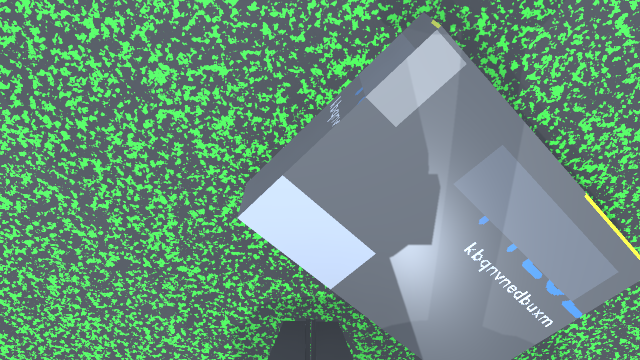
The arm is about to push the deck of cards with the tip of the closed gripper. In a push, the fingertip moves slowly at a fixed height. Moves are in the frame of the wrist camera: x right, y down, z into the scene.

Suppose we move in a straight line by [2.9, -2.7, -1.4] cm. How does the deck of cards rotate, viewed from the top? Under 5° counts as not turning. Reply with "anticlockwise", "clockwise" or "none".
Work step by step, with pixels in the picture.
The push goes from [310, 336] to [412, 258].
In the picture, it goes mostly right.
The center of mass is at [444, 226]. Projected to the push's height, it's at [447, 232].
The push's line passes through the center of mass.
Pushing right, through the center of mass, slides it with almost no turn.
Answer: none
